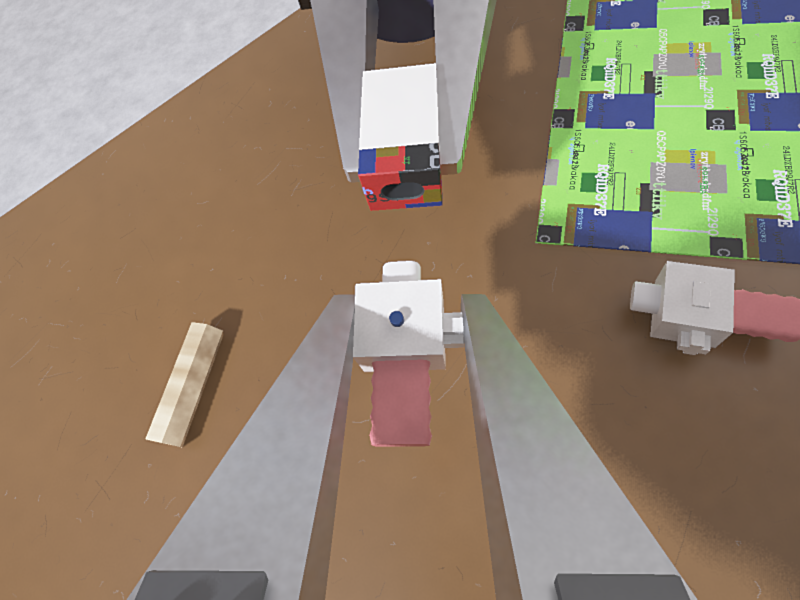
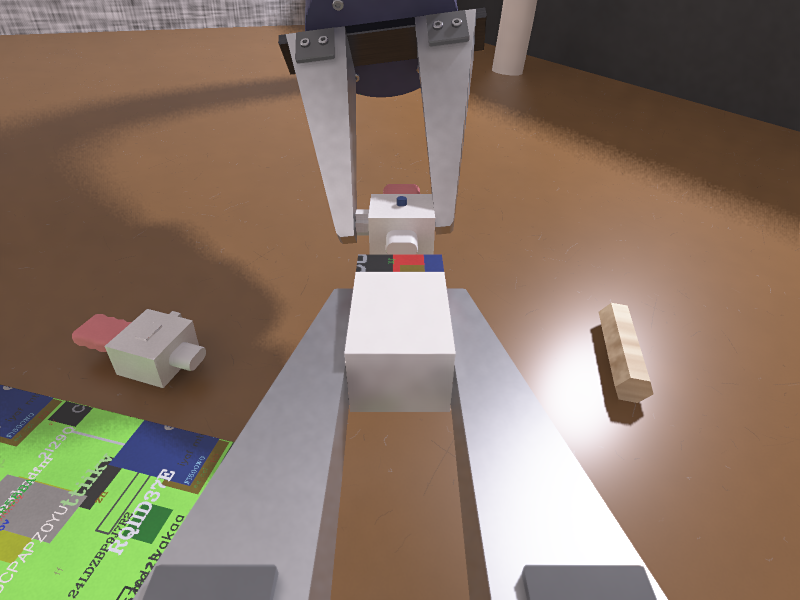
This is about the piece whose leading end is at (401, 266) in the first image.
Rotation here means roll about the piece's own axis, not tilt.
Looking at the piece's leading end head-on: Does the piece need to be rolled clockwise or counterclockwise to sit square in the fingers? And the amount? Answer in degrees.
7 deg counterclockwise
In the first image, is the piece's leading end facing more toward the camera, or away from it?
away
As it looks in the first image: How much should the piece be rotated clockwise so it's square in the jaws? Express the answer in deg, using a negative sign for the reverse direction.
7
